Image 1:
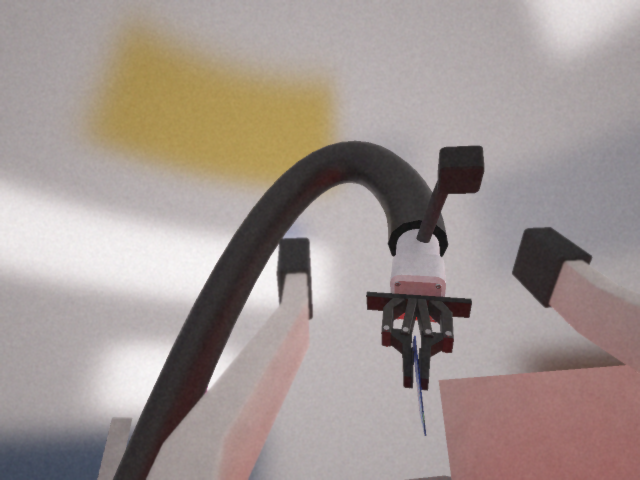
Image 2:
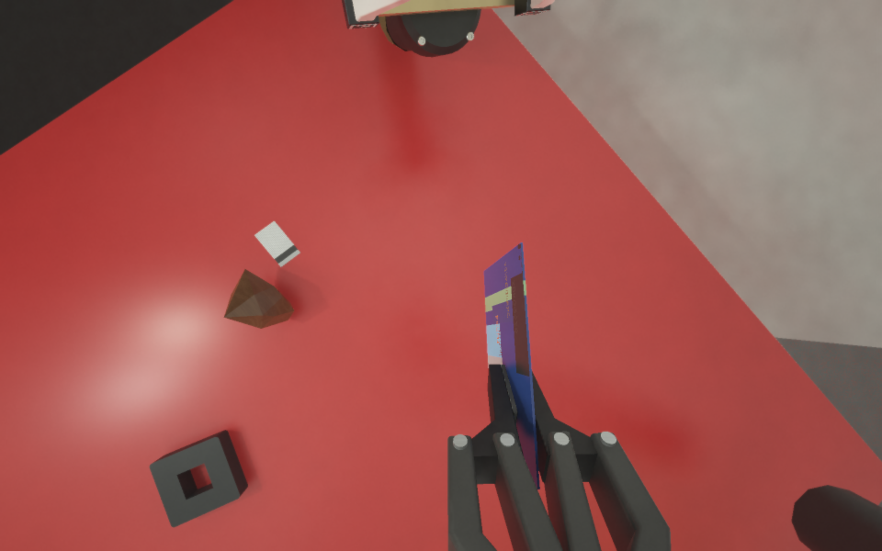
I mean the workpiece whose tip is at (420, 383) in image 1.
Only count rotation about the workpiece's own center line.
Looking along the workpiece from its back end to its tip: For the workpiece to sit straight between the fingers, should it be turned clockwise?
no

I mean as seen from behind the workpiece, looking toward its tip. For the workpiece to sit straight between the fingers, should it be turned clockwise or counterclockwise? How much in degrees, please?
counterclockwise, 8°

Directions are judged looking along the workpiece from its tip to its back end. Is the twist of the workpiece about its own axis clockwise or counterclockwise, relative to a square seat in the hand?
counterclockwise
